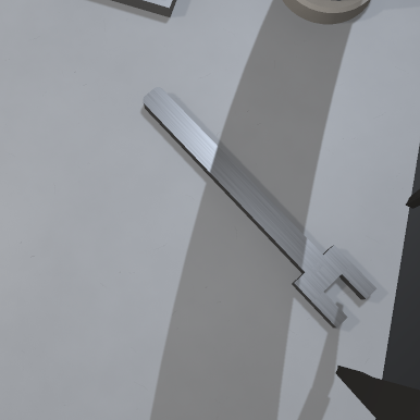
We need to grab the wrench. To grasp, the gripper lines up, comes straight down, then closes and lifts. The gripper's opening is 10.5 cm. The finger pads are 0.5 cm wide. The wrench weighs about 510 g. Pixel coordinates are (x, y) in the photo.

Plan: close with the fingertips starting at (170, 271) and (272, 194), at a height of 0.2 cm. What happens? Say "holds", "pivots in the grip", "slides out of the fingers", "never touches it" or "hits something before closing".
holds
